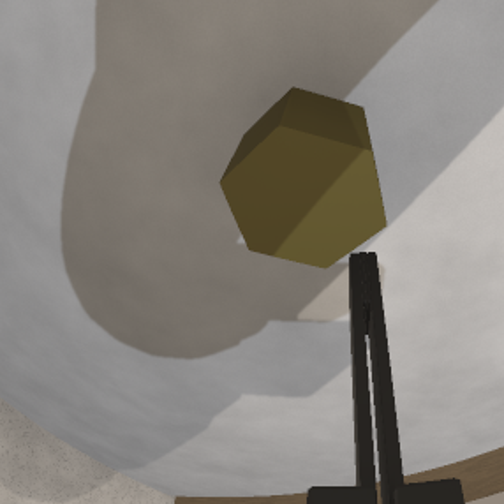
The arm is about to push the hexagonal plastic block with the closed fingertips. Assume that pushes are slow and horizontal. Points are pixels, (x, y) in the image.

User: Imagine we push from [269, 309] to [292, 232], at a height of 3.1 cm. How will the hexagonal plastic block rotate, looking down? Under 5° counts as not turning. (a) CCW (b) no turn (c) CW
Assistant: b
